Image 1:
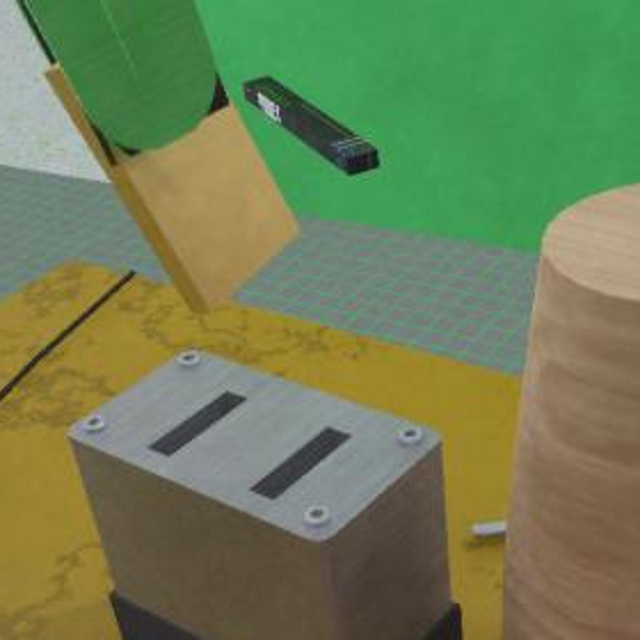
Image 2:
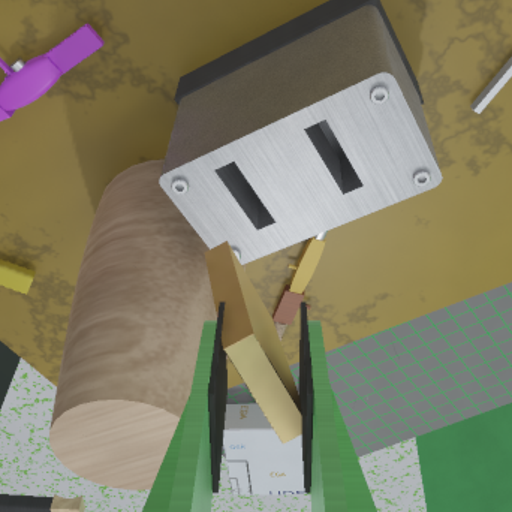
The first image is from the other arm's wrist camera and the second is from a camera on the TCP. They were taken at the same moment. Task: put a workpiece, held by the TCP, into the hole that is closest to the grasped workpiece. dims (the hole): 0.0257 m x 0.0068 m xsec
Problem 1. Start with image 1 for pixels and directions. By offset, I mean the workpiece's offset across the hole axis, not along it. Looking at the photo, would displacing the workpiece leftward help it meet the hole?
No
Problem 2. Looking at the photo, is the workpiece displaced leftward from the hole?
Yes
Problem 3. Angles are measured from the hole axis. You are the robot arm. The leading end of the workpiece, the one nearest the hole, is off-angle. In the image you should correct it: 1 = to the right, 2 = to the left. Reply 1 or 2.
2
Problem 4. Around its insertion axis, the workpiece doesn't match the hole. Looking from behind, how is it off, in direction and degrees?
Clockwise by 3.7°
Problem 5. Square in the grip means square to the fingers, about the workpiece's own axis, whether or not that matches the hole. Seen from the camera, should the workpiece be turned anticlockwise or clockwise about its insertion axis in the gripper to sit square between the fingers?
Clockwise
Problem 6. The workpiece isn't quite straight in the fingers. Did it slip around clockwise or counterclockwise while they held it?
It slipped around counterclockwise, 26.4 degrees.
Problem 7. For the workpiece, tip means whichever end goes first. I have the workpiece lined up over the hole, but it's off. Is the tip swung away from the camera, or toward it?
Toward the camera.
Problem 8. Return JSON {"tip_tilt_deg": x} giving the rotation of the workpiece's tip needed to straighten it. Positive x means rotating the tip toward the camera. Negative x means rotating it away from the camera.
{"tip_tilt_deg": -6.1}
